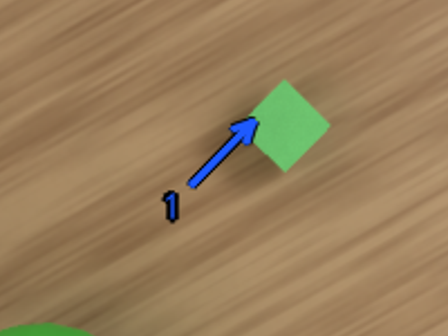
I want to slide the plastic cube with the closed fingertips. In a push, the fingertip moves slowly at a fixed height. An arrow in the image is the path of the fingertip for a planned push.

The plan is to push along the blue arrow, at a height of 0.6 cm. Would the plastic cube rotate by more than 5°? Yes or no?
Yes
